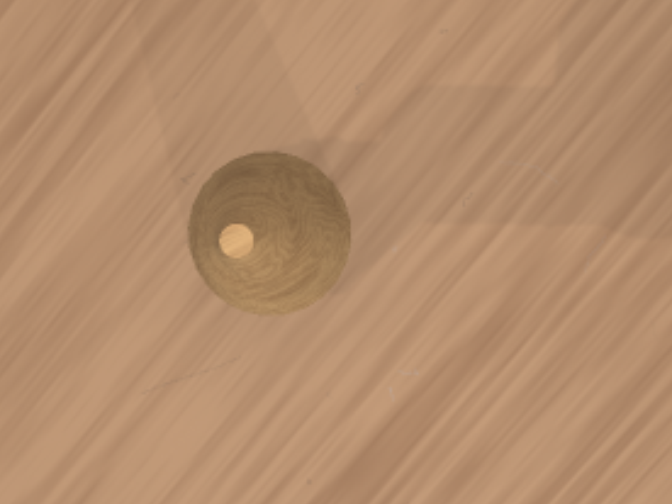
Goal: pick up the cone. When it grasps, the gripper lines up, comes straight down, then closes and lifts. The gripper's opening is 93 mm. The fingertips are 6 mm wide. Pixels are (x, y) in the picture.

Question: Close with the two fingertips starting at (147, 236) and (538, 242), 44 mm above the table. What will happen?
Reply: It's held firmly, and lifts cleanly.
